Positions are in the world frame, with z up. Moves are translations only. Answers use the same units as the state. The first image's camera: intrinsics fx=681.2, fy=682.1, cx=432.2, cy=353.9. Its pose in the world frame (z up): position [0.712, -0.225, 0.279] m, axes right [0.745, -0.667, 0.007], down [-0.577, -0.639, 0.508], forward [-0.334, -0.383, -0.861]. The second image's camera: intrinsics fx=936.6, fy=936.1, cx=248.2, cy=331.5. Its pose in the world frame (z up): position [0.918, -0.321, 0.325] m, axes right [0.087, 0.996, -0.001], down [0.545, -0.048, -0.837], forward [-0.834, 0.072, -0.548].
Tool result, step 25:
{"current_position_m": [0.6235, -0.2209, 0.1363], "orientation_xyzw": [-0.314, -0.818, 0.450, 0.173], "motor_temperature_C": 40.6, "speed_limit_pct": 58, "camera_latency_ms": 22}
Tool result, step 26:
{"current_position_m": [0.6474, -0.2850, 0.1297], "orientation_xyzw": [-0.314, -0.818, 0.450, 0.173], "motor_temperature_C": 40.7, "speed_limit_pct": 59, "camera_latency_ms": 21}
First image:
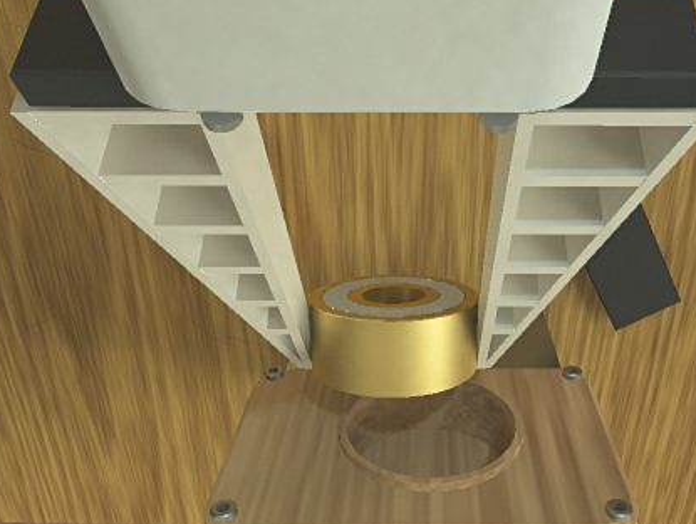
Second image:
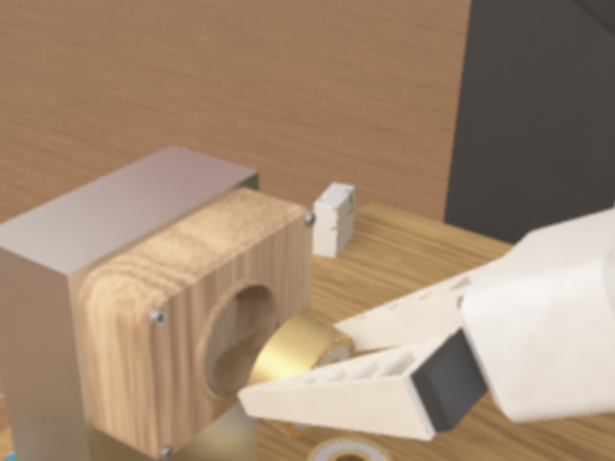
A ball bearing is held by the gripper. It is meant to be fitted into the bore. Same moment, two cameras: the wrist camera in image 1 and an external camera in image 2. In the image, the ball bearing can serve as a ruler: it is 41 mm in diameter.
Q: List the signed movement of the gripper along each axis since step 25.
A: [0.0239, -0.0641, -0.0066]

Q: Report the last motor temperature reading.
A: 40.7 C
